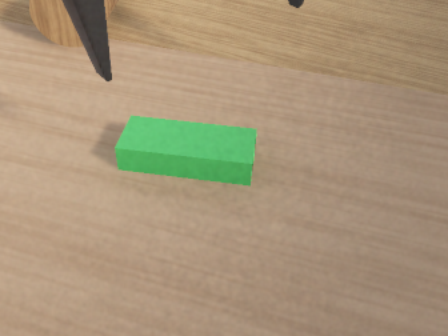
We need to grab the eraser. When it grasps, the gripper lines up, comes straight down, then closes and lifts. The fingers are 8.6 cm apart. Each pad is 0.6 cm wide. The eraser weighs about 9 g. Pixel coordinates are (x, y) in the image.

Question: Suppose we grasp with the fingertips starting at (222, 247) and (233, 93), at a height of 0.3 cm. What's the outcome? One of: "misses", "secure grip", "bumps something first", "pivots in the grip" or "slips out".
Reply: secure grip
